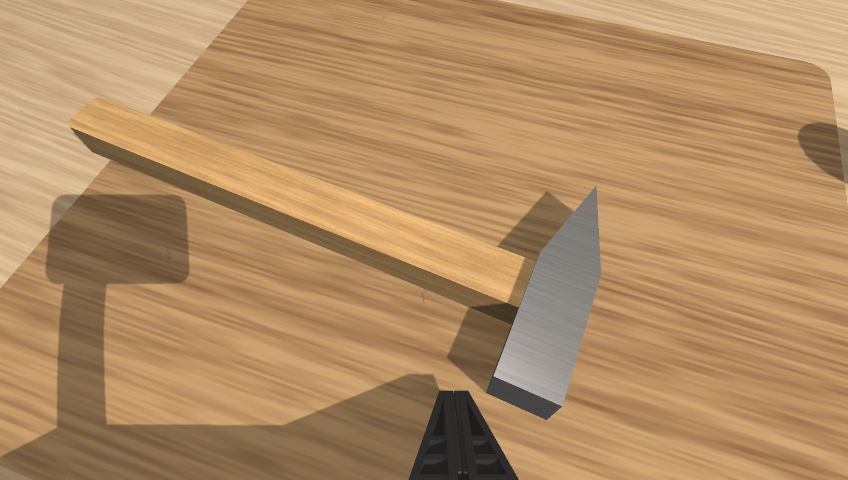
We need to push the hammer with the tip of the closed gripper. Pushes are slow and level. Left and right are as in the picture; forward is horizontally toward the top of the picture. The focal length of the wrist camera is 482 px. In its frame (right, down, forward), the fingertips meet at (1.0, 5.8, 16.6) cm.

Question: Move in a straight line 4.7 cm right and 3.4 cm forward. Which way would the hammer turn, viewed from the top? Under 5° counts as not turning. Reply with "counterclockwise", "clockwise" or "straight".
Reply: counterclockwise

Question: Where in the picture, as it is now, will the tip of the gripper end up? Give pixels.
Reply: (573, 315)

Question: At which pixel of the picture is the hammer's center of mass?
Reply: (509, 291)
